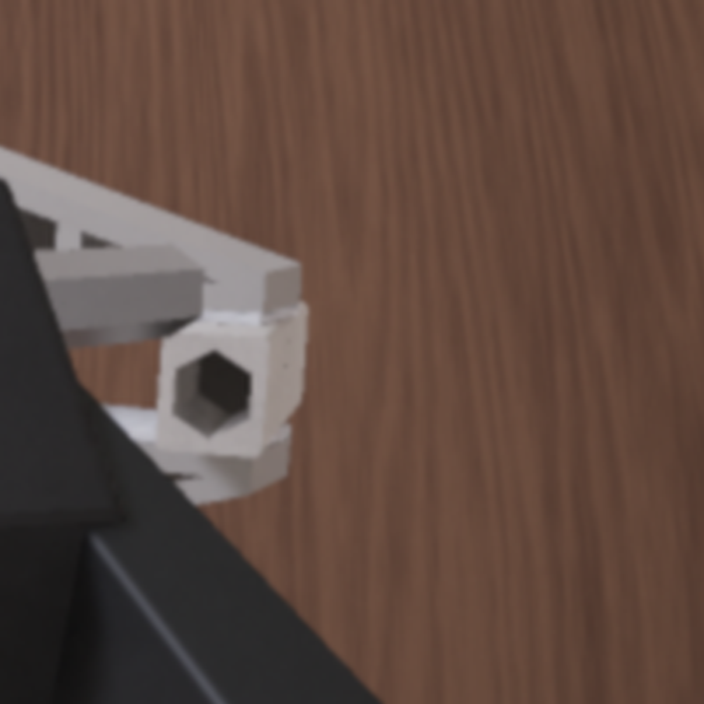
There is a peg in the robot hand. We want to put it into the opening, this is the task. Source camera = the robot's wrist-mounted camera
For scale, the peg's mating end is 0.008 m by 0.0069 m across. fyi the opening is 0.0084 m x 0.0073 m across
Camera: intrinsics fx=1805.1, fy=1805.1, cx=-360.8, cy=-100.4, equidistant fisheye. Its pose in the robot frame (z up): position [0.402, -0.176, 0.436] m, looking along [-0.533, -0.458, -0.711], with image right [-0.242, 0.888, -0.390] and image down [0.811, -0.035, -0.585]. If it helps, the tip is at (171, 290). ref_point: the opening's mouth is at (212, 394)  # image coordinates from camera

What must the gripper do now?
Swing the peg's back end 28° to the right, pivoting on its tip. Roll it 3° clockwise, as seen from its back end. Move the peg 2 mm to the right and 10 mm toward the bottom of the picture. Then guide it straight in.
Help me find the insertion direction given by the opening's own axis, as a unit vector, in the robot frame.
[-0.49, 0.00, -0.87]
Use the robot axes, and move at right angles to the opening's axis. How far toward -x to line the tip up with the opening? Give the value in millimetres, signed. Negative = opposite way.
-9
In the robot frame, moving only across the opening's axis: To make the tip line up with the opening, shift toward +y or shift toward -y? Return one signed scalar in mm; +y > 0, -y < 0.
2
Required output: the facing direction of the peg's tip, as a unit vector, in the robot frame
[-0.42, 0.47, -0.78]
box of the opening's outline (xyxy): [172, 351, 252, 437]
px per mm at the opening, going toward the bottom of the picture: 10.8
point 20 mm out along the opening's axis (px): (172, 429)
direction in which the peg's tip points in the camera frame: [0.82, 0.10, 0.56]
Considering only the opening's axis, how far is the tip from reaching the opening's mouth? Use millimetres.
Hard to tell from nearly end-on: roughly 6 to 24 mm. A side view would help.
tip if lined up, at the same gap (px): (192, 412)
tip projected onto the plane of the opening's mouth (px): (192, 280)
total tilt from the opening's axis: 28°
